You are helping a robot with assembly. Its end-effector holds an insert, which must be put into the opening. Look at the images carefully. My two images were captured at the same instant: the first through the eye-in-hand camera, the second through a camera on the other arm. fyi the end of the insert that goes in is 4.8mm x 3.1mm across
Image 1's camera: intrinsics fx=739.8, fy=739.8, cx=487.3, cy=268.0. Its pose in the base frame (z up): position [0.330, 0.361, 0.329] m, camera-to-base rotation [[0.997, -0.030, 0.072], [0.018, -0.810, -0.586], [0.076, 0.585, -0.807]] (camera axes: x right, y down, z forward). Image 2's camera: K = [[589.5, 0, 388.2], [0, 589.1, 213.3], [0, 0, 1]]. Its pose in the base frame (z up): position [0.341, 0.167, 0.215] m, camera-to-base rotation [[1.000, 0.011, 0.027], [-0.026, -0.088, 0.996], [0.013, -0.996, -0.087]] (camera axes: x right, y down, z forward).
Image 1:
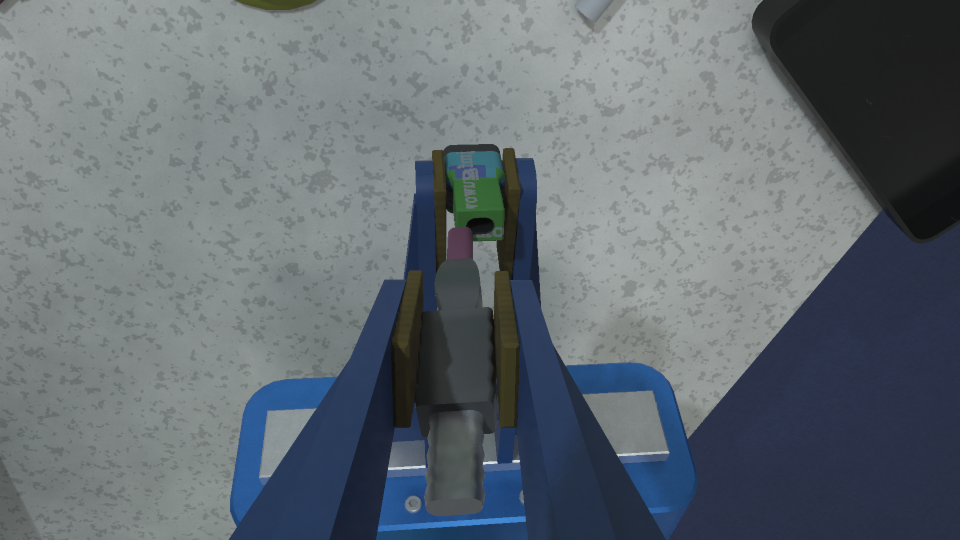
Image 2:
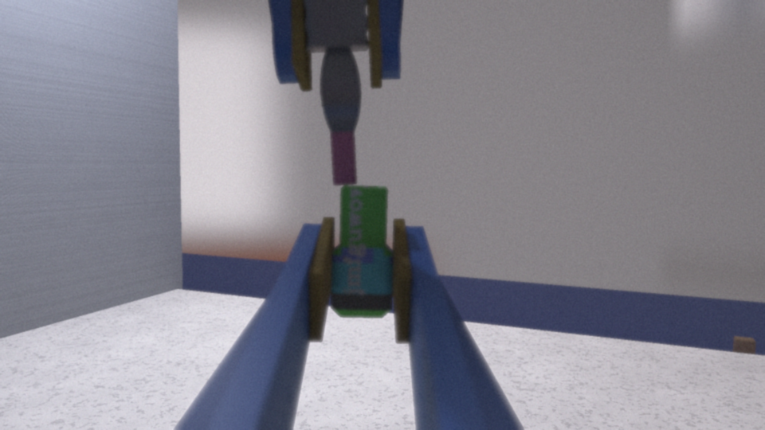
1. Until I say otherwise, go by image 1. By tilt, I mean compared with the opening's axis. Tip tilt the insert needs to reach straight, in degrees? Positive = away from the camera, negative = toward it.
+2°

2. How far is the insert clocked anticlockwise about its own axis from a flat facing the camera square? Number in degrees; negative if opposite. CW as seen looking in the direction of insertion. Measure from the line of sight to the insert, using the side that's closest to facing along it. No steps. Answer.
+7

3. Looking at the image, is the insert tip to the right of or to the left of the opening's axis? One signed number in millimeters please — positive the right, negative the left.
-3.9

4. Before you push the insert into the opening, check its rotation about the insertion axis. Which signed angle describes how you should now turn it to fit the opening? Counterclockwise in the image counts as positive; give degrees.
-6°

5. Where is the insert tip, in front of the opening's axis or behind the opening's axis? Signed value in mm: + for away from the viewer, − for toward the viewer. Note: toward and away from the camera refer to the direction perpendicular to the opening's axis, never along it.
+0.8

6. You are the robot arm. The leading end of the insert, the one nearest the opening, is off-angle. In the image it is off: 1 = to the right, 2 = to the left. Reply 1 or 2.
1

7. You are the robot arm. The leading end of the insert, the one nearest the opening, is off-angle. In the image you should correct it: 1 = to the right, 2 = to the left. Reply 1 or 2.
2
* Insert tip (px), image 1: (460, 233)
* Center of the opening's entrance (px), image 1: (480, 226)
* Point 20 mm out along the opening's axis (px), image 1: (489, 289)
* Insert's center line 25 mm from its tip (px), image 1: (458, 322)
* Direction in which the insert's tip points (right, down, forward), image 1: [-0.02, -0.63, 0.78]
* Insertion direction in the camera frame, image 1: [-0.09, -0.58, 0.81]
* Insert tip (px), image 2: (345, 184)
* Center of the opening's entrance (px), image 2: (364, 186)
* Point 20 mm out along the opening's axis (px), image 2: (367, 85)
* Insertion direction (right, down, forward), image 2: [-0.03, 1.00, 0.09]
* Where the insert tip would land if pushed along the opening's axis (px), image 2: (345, 186)
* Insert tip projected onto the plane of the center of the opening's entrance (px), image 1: (460, 232)

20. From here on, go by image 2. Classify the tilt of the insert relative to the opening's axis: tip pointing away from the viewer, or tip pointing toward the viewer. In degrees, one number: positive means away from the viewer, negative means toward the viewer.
+3

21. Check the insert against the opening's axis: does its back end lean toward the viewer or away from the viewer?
Toward

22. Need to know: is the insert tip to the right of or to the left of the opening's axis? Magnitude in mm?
3.9 mm left

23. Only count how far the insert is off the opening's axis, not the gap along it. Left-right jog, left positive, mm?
-3.9 mm
